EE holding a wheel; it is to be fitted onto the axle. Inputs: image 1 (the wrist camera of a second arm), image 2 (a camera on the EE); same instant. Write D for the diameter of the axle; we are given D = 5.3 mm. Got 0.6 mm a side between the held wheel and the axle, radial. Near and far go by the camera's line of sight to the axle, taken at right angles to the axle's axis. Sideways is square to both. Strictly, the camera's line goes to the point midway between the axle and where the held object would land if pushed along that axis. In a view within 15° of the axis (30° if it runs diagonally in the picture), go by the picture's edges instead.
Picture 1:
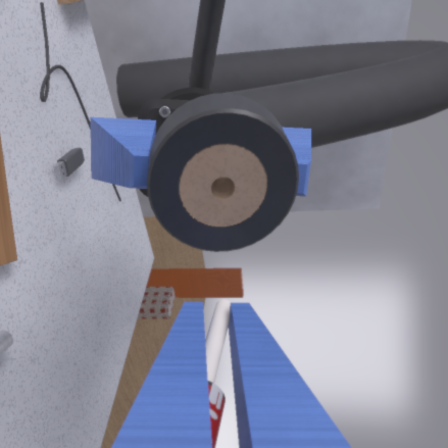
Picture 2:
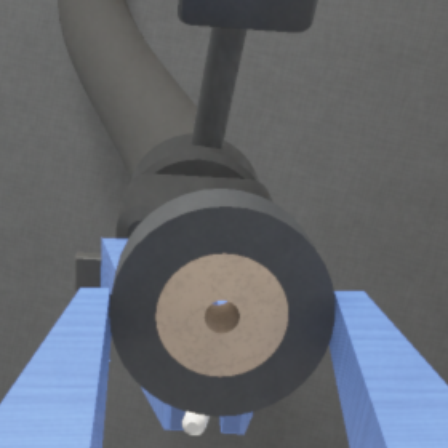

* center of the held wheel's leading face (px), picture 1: (223,188)
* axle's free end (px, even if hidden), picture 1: (225,304)
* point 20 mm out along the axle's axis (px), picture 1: (234,269)
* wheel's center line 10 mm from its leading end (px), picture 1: (220,173)
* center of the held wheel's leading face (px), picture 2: (217,289)
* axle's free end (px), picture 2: (192,427)
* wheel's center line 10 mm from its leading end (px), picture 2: (220,307)
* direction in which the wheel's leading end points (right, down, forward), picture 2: [0.01, -0.36, 0.93]
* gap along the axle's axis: 5.0 mm
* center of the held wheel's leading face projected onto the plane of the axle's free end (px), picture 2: (221,281)
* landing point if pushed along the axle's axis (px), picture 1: (219,195)

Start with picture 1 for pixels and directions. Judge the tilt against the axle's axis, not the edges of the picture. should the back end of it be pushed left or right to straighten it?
right

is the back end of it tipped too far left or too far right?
left

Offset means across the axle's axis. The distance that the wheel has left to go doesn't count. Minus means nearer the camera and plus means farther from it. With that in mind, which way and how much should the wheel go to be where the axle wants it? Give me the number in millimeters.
+34.0 mm

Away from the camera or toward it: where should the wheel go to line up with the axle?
Away from it
